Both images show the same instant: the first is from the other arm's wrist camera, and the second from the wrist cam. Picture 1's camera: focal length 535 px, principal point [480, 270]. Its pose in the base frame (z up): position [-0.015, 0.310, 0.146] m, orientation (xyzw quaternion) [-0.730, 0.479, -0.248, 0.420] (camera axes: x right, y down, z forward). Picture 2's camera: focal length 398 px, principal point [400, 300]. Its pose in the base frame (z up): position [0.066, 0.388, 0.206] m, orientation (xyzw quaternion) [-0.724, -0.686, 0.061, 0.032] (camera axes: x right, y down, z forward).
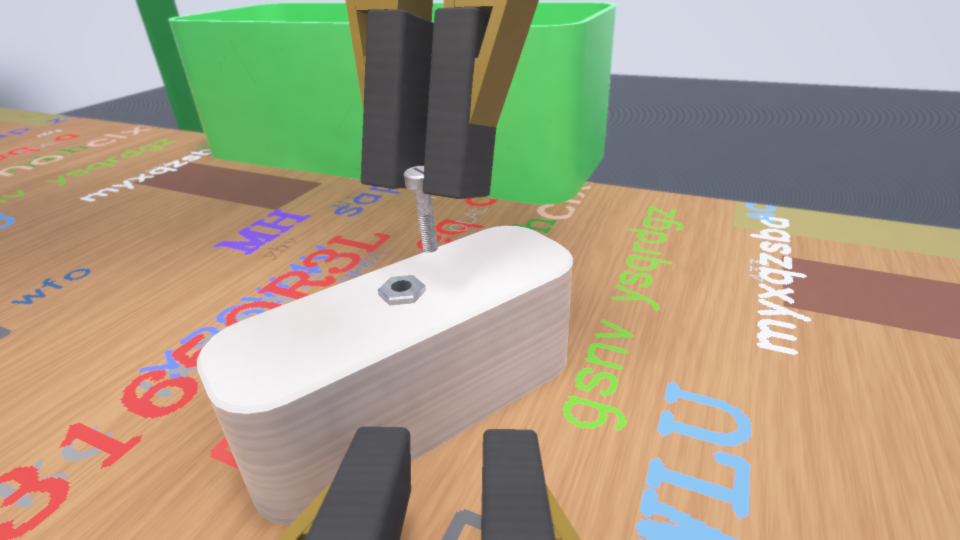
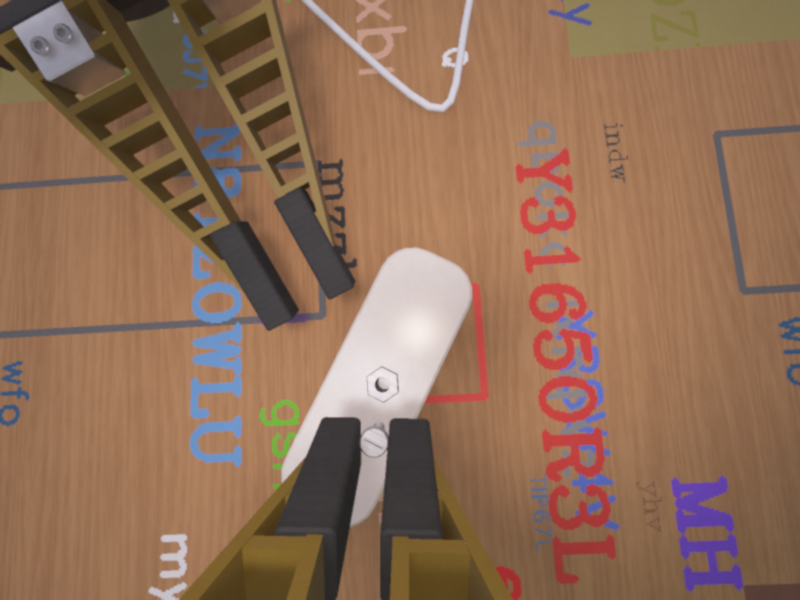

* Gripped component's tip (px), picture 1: [430, 249]
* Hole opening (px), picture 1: [401, 285]
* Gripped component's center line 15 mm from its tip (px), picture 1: [423, 196]
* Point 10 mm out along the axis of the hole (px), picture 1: [396, 250]
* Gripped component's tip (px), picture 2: [379, 428]
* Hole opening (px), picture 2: [382, 384]
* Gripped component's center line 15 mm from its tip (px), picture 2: [375, 437]
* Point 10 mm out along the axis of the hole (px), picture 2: [379, 387]
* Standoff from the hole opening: 4 mm
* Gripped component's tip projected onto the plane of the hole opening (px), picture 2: [380, 426]
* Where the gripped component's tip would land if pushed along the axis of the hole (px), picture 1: [431, 261]

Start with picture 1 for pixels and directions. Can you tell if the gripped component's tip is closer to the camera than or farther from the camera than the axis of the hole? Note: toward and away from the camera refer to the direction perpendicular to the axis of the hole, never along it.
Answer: Farther

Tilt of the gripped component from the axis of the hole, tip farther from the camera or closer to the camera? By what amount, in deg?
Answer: 0.6 deg closer

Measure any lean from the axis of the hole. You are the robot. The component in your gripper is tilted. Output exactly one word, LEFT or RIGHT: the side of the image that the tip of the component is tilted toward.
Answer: RIGHT

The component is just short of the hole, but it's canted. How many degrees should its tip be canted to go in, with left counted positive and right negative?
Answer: +2.0°

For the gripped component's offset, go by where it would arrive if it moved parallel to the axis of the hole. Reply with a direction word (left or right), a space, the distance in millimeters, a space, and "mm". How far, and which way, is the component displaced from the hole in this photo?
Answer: right 8 mm

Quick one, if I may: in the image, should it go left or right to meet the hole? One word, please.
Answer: left
